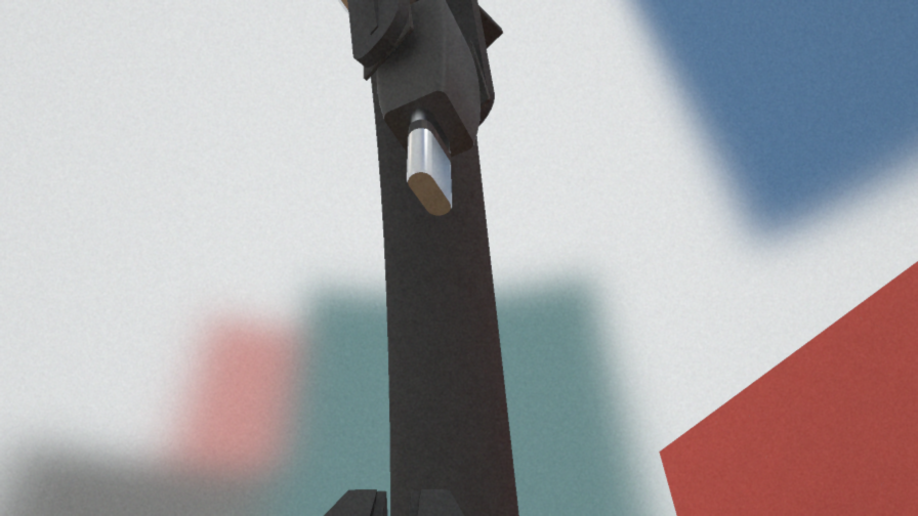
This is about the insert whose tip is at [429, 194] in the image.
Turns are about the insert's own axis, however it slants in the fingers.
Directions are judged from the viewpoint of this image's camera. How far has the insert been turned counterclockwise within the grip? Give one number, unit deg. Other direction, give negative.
-19
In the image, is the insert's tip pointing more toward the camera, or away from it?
toward
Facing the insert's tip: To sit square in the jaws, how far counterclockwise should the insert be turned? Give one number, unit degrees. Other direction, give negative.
+19
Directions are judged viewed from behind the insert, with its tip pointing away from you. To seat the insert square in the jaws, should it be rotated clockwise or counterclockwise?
clockwise
